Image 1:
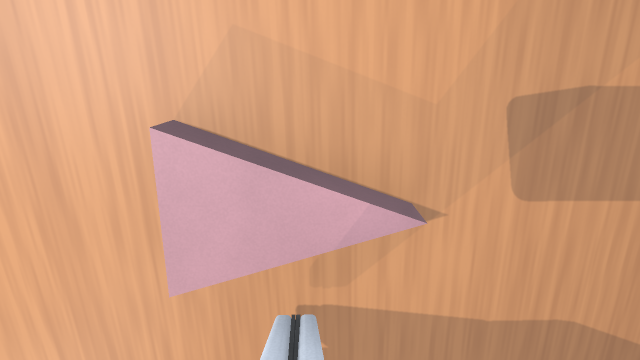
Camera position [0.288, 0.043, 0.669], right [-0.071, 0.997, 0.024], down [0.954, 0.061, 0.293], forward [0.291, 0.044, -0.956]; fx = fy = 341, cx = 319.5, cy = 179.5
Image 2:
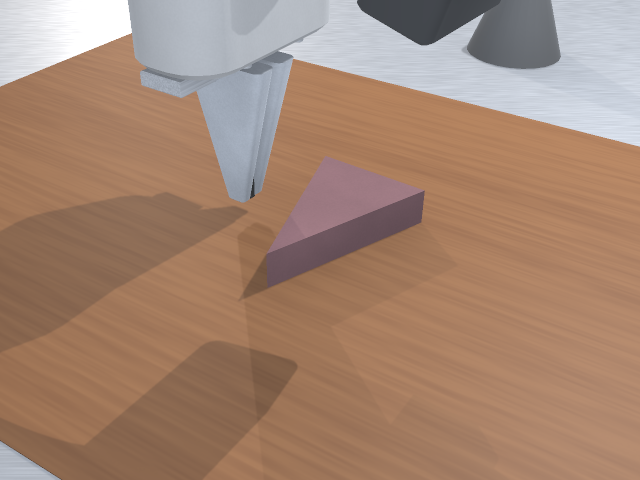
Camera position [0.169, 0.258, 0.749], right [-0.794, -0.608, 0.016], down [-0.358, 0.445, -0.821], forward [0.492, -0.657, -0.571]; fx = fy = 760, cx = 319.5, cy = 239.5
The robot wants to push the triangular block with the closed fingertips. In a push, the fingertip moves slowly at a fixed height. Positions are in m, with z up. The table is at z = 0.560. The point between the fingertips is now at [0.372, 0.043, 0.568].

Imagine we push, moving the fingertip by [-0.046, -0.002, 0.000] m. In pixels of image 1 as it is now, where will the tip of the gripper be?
[297, 201]

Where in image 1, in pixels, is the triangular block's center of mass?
[255, 209]

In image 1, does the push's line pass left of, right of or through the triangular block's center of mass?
Right of it

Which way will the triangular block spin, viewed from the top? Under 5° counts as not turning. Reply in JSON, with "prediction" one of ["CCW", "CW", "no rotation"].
{"prediction": "CCW"}

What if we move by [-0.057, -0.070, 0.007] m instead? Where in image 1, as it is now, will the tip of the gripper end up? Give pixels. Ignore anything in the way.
[52, 158]

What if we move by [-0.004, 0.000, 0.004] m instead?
[296, 322]

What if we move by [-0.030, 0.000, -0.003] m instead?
[301, 244]
